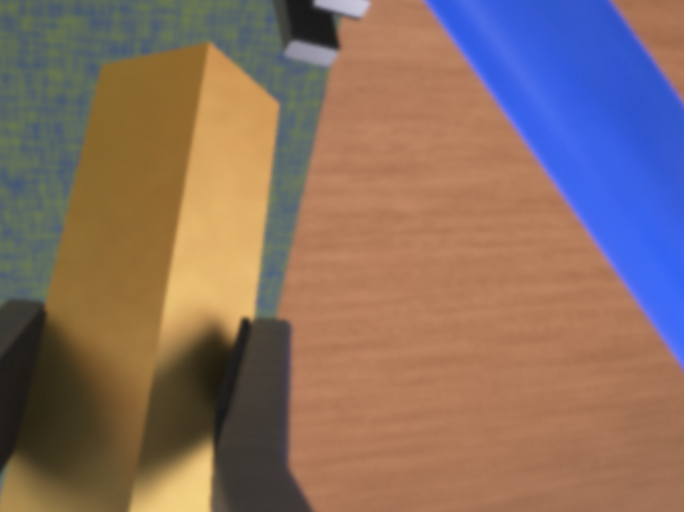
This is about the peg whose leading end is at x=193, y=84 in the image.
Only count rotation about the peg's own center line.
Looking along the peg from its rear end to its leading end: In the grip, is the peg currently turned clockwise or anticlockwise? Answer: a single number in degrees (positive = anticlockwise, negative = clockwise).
29
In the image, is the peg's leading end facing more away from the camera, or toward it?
away
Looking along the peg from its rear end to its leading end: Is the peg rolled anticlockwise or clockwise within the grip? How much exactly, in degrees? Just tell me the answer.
anticlockwise, 29°
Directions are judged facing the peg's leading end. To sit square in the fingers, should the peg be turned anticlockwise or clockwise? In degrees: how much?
anticlockwise, 29°
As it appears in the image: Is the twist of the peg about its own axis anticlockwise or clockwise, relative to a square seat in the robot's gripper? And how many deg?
anticlockwise, 29°
